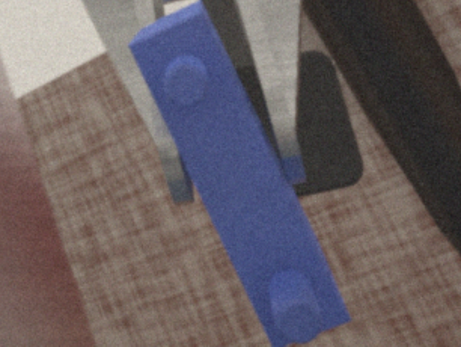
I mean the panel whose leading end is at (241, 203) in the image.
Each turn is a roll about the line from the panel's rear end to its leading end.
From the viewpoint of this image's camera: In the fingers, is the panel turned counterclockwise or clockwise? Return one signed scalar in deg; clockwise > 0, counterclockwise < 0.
-11
